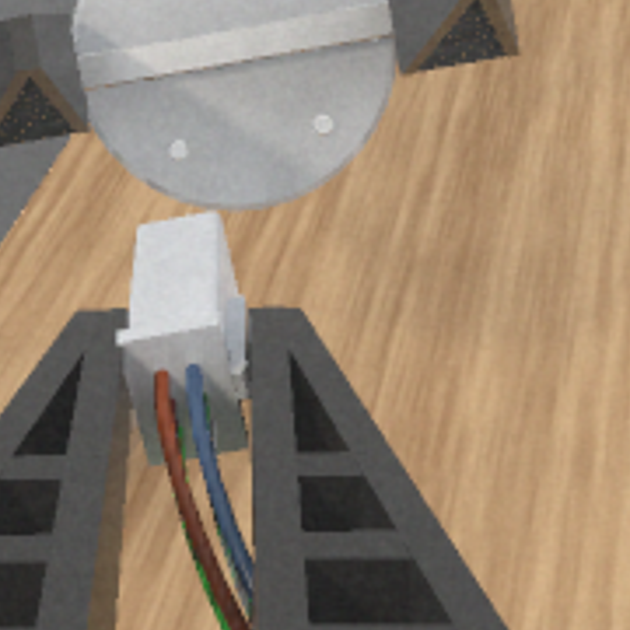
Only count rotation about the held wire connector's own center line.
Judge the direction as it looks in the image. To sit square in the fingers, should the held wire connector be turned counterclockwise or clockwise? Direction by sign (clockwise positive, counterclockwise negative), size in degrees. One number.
11
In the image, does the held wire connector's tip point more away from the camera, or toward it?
away
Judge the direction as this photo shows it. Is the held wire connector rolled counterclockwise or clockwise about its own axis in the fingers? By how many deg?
counterclockwise, 11°
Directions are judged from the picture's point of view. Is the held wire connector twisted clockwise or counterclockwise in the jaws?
counterclockwise
